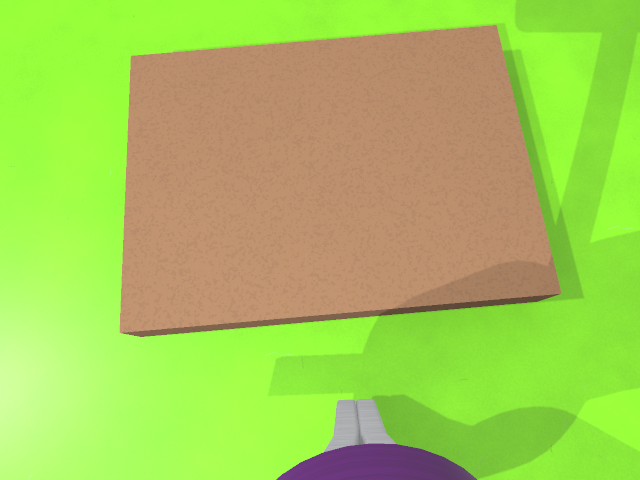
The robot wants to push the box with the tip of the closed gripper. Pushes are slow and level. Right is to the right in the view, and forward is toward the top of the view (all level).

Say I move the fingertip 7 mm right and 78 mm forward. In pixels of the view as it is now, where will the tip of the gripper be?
[367, 229]

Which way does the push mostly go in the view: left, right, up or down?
up

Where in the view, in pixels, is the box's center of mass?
[326, 174]

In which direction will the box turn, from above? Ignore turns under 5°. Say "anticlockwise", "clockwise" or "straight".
anticlockwise

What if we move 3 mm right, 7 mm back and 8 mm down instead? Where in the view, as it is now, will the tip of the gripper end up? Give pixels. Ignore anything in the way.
[362, 436]

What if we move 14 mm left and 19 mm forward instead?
[320, 368]
